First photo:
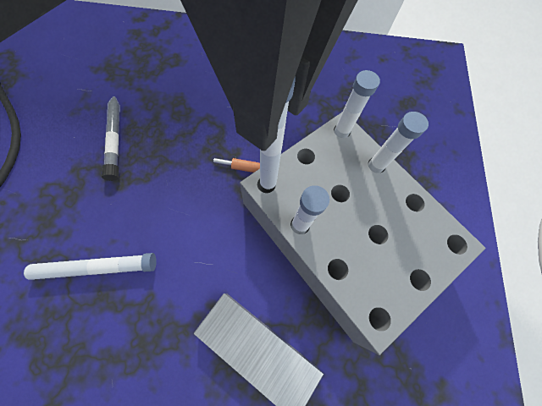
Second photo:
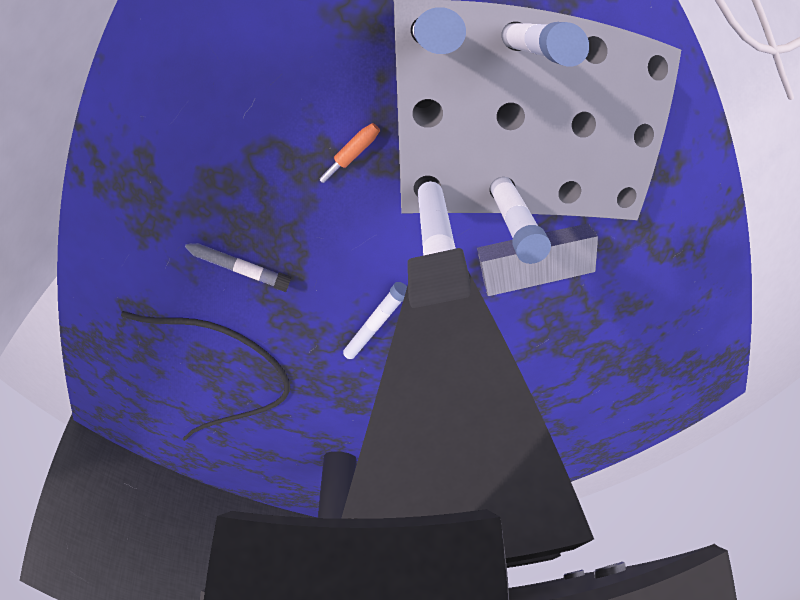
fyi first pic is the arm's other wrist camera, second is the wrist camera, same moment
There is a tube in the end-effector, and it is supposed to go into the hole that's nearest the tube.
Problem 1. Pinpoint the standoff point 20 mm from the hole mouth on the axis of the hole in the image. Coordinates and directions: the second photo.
[430, 207]
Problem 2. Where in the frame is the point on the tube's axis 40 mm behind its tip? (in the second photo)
[437, 237]
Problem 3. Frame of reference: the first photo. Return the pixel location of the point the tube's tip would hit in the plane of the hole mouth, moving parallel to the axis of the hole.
[268, 184]
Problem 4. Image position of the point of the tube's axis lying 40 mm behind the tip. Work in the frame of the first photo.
[270, 153]
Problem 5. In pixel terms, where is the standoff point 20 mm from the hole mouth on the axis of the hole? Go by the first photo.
[267, 172]
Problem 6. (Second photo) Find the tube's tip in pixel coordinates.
[430, 191]
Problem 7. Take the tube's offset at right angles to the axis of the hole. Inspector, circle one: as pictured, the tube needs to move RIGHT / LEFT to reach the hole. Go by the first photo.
Left
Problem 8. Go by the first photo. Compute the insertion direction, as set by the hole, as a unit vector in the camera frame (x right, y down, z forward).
[-0.02, 0.33, 0.94]
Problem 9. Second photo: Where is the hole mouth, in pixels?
[427, 188]
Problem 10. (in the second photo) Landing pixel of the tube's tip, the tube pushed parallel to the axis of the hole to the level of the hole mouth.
[429, 187]
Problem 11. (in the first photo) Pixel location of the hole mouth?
[266, 184]
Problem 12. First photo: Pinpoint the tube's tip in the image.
[268, 181]
